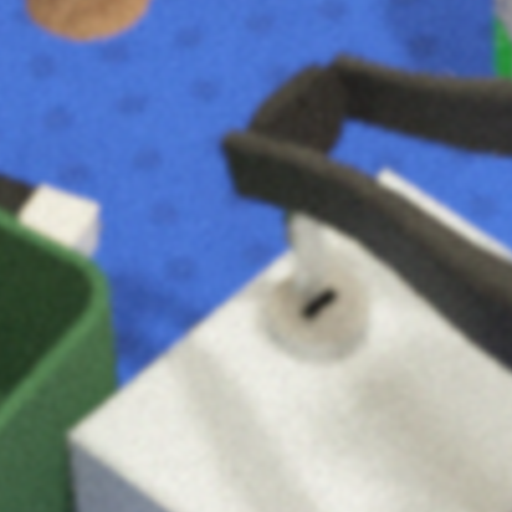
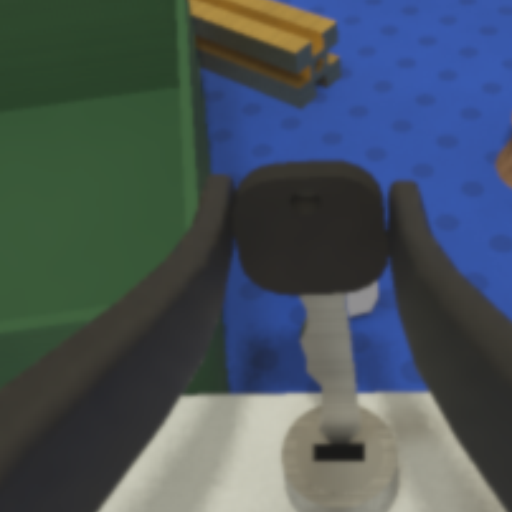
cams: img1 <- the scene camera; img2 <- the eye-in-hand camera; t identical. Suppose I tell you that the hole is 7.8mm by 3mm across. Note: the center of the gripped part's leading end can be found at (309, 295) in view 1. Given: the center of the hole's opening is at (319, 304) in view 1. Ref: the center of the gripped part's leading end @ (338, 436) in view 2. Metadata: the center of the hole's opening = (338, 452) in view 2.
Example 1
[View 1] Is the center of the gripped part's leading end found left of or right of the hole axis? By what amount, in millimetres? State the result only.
left, 1.6 mm
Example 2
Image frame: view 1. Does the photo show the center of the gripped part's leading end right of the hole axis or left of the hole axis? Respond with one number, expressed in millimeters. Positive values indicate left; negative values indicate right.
1.6
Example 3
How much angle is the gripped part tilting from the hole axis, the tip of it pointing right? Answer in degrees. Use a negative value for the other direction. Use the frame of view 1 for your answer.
2
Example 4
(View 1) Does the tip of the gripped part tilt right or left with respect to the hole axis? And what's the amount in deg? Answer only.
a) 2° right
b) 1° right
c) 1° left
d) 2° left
a
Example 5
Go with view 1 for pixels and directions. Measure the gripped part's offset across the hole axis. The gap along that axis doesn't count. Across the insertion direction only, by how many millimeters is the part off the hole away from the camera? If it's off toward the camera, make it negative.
+1.7 mm
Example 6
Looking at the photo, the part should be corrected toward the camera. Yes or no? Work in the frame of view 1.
Yes
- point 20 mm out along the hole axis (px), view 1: (315, 224)
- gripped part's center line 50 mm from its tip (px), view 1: (290, 90)
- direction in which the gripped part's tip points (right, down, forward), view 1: [0.04, 0.68, 0.73]
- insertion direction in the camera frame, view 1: [0.01, 0.68, 0.73]
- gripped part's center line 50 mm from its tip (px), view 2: (303, 173)
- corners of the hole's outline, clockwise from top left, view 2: (312, 443), (364, 443), (365, 461), (312, 461)
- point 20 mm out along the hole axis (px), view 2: (328, 357)
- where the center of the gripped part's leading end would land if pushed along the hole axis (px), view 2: (338, 438)
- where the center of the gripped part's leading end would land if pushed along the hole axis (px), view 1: (309, 296)
